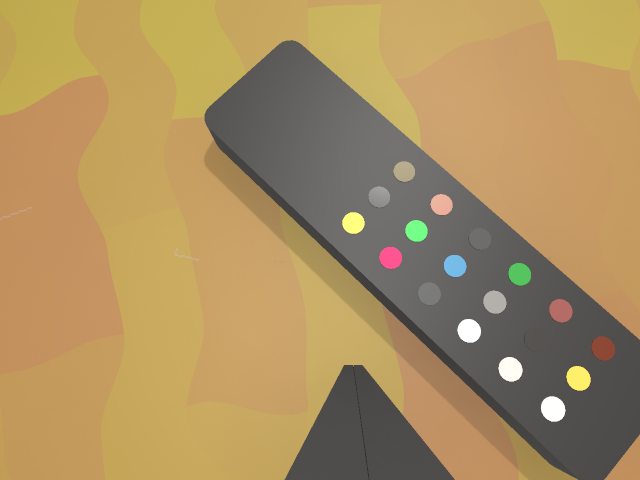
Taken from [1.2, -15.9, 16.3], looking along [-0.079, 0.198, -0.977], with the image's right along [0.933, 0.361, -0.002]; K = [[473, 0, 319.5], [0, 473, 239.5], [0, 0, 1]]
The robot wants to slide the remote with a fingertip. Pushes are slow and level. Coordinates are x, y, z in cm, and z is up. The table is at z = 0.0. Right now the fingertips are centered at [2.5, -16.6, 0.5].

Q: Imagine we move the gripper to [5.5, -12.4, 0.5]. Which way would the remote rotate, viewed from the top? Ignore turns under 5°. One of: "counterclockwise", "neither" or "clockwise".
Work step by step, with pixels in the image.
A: The push goes from [352, 380] to [480, 291].
In the image, it goes mostly right.
The center of mass is at [420, 245].
The push's line passes below the center of mass.
Pushing right, below the center of mass, turns it counterclockwise.
Answer: counterclockwise
